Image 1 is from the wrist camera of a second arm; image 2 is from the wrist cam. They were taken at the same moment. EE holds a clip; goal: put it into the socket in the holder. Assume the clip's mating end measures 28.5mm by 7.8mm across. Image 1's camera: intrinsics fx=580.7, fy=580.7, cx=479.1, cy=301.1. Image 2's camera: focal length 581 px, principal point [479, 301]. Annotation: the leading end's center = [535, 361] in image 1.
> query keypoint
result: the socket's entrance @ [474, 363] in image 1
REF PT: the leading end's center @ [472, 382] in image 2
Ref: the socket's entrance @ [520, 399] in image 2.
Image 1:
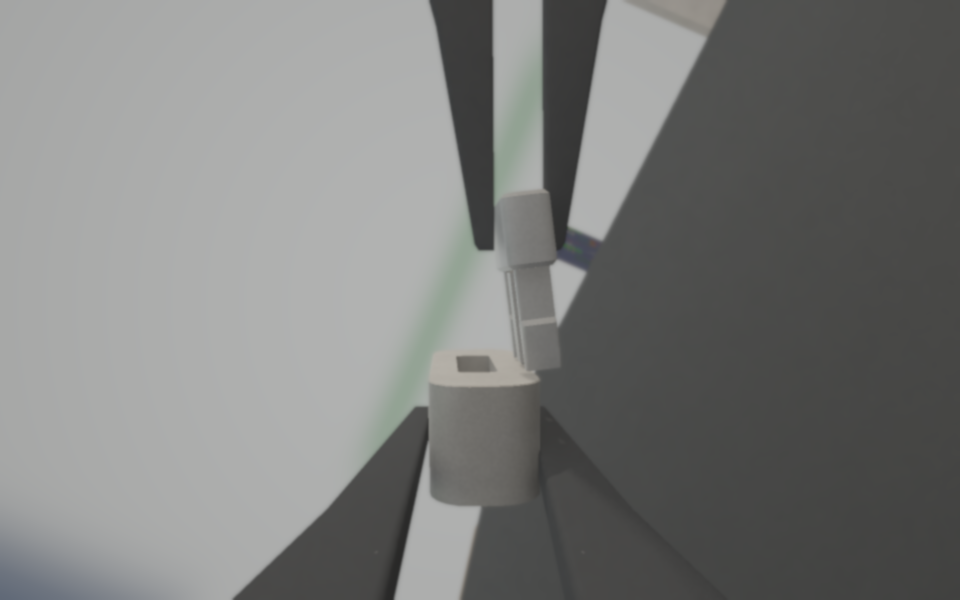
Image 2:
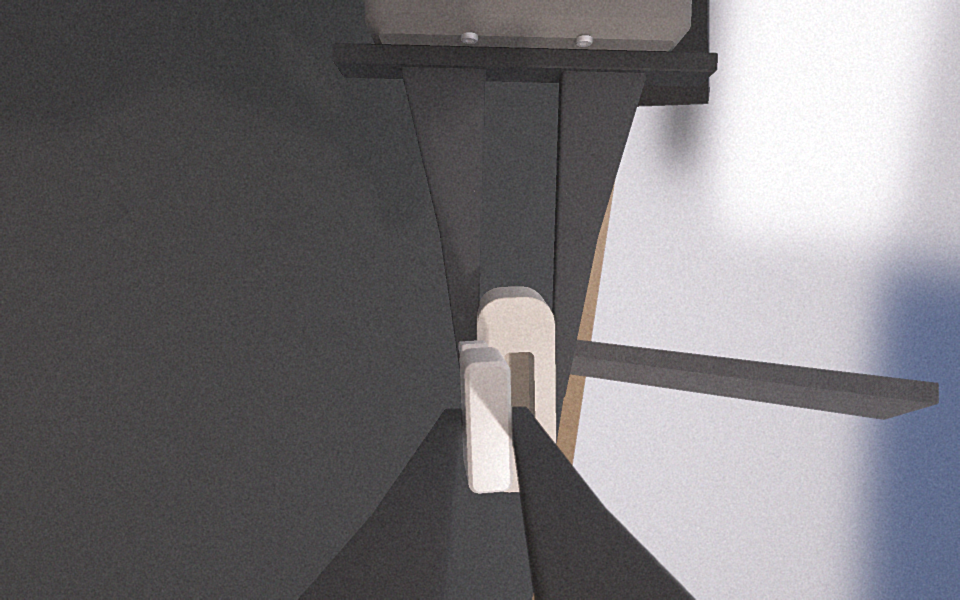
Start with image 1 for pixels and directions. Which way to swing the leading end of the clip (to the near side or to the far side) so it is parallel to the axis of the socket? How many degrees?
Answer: 0.7 deg to the near side

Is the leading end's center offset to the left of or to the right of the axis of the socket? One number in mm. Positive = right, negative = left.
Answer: 14.7

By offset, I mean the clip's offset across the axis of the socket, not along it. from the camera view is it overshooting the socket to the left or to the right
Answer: to the right

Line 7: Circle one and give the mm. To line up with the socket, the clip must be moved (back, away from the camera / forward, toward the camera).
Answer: Back, away from the camera, 4.8 mm

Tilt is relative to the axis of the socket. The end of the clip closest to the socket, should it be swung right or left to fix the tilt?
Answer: It should be swung left.

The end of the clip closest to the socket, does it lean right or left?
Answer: It leans right.

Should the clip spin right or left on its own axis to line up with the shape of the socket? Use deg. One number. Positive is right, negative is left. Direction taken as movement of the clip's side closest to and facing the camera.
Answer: 0.0
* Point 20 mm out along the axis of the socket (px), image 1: [474, 282]
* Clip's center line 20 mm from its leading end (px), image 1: [525, 278]
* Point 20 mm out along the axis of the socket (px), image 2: [525, 424]
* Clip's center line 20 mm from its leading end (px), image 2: [480, 404]
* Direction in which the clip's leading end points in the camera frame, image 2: [-0.12, -0.15, 0.98]
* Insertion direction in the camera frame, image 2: [0.00, -0.16, 0.99]
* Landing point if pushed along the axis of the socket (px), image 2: [472, 381]
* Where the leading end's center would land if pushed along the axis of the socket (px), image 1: [535, 365]
